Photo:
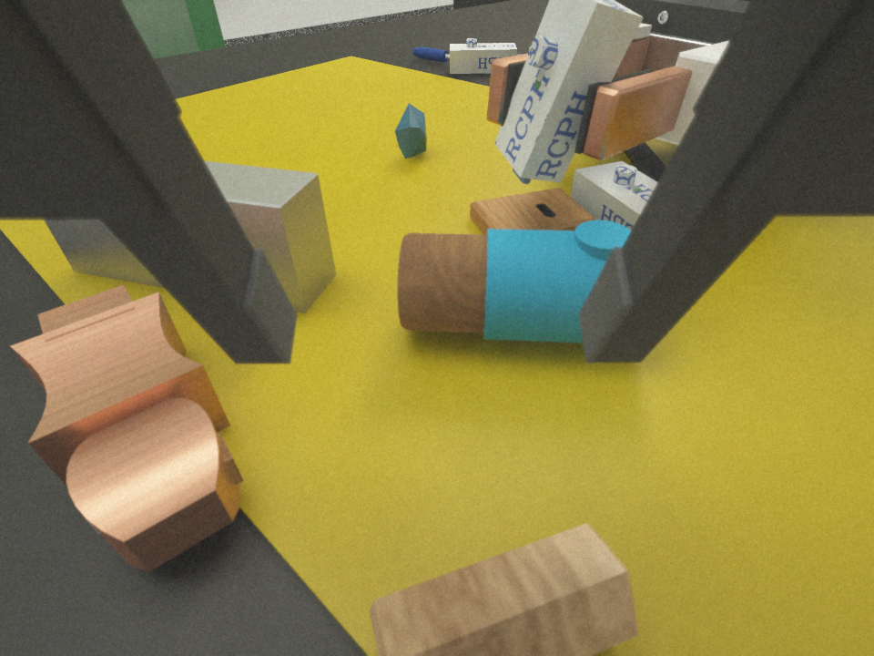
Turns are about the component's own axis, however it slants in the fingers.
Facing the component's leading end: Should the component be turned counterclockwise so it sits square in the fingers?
No
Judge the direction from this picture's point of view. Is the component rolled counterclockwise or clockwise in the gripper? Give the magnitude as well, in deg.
Clockwise, 24°
